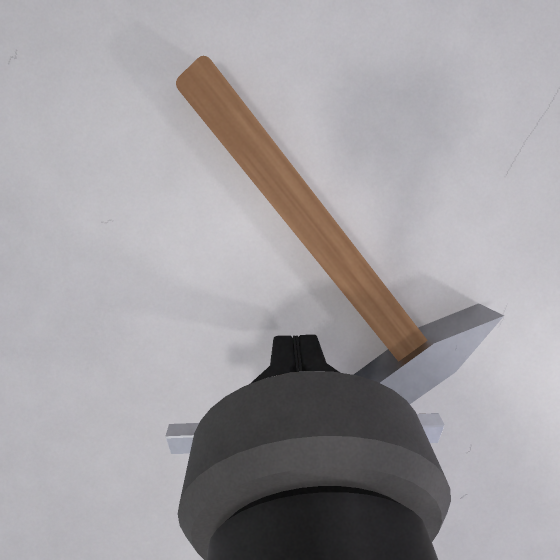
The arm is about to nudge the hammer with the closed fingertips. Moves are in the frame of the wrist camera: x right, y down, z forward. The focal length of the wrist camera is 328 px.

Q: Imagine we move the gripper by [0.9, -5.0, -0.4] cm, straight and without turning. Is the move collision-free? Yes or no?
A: No

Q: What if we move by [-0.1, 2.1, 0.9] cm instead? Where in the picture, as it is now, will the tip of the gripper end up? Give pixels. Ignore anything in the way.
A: [292, 378]

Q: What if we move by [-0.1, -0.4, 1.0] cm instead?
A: [292, 331]

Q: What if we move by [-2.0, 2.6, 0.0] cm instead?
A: [257, 393]
